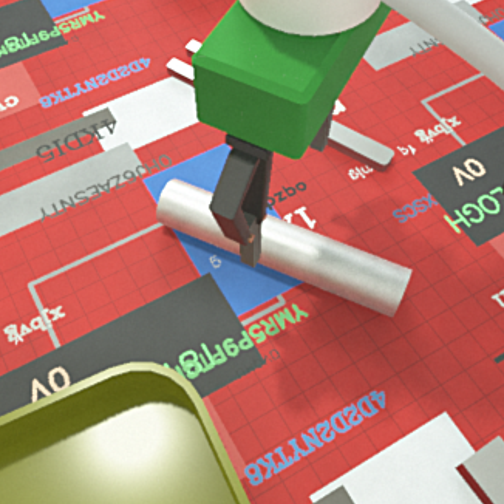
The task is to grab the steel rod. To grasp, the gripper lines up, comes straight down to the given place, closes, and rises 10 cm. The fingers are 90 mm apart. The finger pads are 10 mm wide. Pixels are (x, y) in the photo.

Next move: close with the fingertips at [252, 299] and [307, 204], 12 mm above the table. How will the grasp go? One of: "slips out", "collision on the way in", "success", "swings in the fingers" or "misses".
success
